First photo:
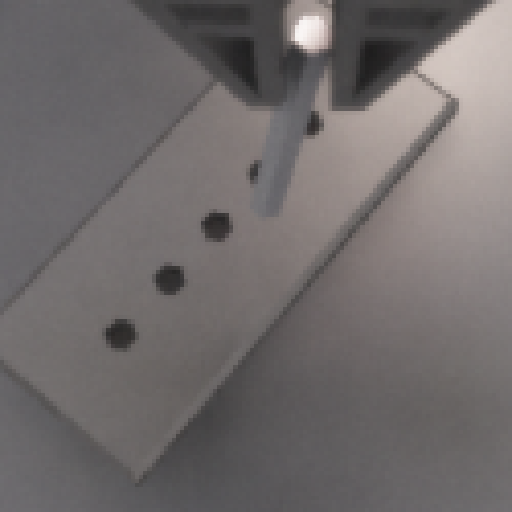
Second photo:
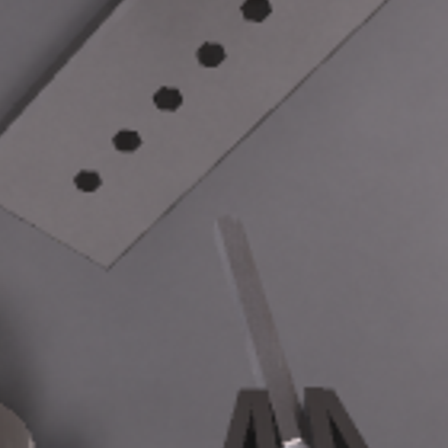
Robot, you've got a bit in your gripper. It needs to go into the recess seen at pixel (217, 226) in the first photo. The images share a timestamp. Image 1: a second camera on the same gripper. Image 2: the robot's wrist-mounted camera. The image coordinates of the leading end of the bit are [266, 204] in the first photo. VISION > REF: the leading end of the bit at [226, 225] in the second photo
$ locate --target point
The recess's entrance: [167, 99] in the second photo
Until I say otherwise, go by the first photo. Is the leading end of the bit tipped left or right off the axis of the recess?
Left
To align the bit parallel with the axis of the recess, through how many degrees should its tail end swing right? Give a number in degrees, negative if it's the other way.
-7
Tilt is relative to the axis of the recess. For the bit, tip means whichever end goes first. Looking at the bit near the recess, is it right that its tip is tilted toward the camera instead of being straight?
Yes
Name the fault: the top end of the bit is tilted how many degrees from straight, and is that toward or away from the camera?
2 degrees away from the camera
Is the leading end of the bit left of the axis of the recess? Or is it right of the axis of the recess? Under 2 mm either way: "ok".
Right
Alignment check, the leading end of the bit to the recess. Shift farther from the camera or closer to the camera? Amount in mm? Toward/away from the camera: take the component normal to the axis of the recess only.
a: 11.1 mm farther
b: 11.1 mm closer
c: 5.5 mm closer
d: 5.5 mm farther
d
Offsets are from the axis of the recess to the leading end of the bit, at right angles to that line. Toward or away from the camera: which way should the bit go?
Away from the camera
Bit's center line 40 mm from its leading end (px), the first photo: [311, 43]
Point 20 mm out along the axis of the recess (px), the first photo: [206, 180]
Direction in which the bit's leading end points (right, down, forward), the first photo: [-0.15, 0.33, 0.93]
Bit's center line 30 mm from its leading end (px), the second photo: [273, 378]
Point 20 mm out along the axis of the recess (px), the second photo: [171, 181]
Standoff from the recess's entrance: 24.2 mm
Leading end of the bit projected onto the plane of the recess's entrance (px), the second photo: [217, 122]
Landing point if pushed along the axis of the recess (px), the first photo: [270, 256]
